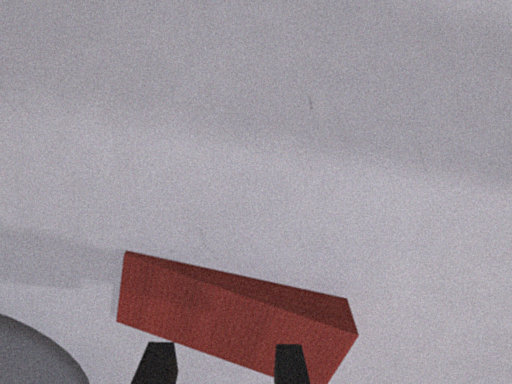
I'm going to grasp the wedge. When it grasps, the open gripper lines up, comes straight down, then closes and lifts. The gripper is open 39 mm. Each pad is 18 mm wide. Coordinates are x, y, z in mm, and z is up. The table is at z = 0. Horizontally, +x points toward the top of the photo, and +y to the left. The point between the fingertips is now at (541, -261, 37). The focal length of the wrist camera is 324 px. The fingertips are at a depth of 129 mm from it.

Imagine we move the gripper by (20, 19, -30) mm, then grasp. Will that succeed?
No

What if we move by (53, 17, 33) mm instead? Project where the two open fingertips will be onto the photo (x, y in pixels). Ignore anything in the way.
(44, 341) and (212, 344)

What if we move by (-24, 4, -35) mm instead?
(189, 325) and (263, 327)
